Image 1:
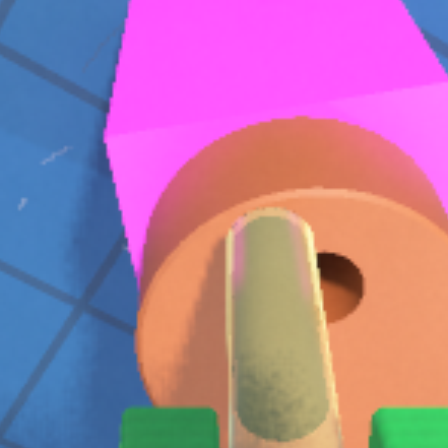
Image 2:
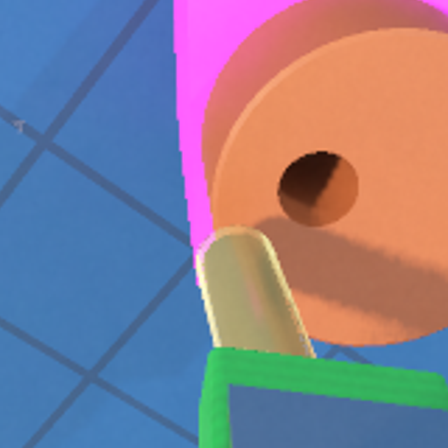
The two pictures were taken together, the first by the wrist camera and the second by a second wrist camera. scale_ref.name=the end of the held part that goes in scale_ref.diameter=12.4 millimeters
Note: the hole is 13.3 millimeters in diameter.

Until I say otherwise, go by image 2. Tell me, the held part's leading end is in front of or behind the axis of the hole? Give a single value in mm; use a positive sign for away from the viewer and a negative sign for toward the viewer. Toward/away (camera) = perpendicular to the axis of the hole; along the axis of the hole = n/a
+2.7

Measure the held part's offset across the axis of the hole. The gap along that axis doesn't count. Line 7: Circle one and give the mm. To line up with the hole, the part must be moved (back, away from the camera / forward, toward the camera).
Forward, toward the camera, 2.7 mm

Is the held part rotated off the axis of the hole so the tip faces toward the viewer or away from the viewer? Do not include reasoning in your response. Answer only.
toward

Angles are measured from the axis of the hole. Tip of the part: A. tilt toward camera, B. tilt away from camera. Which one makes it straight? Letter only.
B

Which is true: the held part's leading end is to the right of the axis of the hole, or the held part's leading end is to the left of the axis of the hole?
left

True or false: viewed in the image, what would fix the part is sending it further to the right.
True

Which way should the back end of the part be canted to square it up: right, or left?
It should be canted left.

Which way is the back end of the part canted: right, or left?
It's canted right.
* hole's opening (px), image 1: [322, 289]
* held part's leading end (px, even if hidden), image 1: [269, 241]
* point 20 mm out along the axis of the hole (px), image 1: [337, 362]
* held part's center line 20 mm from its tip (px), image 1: [276, 324]
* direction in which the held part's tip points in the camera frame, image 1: [0.03, -0.55, 0.83]
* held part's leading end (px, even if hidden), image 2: [234, 257]
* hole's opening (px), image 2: [318, 189]
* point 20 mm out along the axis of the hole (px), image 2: [341, 245]
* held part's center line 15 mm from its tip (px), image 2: [250, 307]
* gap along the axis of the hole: 8.8 mm
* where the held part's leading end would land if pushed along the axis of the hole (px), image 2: [229, 233]
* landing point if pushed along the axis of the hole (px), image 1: [265, 213]

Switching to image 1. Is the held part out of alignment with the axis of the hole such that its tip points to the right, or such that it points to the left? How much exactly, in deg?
2° right

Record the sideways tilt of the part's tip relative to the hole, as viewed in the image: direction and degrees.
Right, 2°
